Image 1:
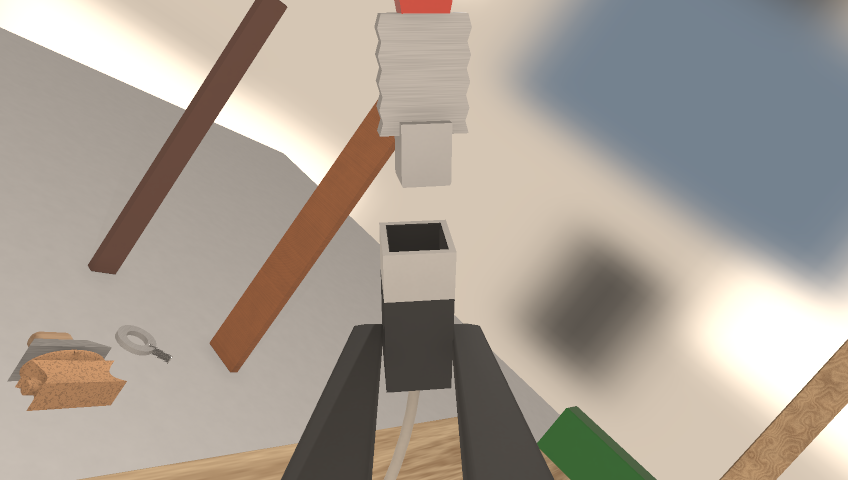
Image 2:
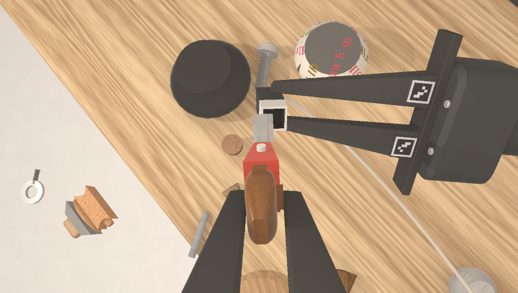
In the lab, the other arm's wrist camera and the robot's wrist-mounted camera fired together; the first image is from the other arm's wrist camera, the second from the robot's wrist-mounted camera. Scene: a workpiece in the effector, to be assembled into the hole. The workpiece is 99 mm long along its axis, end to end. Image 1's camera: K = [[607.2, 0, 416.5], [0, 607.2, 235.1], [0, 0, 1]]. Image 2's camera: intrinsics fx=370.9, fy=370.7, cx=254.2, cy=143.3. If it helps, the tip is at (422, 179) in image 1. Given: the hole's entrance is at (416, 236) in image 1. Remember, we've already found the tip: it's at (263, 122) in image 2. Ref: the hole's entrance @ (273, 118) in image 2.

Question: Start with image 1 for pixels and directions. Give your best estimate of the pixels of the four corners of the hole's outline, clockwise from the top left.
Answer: (386, 225), (439, 223), (447, 248), (390, 251)
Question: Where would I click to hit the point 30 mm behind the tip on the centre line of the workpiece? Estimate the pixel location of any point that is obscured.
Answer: (422, 47)
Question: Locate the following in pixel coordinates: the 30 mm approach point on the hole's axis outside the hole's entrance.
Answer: (416, 110)
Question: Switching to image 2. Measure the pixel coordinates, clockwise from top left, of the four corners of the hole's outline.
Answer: (263, 109), (284, 108), (283, 128), (263, 128)
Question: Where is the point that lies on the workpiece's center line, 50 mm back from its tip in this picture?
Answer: (262, 163)
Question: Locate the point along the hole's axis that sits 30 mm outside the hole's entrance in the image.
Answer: (280, 139)
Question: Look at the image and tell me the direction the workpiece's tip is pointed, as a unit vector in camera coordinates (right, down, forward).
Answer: [0.03, -0.44, 0.90]
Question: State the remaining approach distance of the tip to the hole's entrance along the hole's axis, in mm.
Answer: 11 mm
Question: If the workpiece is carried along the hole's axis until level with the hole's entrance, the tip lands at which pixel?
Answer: (261, 115)
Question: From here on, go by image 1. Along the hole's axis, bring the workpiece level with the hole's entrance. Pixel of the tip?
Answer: (422, 221)
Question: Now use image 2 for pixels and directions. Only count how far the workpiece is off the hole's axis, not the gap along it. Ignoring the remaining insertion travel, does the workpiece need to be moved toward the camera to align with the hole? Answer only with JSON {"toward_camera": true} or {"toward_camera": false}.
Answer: {"toward_camera": false}
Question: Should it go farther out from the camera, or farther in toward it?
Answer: Farther out from the camera, 4 mm.
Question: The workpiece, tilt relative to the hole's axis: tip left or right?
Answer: right
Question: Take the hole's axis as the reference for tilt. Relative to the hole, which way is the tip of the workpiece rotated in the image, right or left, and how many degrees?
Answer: Right, 6 degrees
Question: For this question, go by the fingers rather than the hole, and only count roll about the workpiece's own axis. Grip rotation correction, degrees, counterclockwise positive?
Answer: -3°
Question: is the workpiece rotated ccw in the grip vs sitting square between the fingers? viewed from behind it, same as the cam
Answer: yes
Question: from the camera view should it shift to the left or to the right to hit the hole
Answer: to the right
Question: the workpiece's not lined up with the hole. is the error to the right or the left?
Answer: to the left
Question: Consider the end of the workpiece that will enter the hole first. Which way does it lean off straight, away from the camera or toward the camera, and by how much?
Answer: Away from the camera, 2°
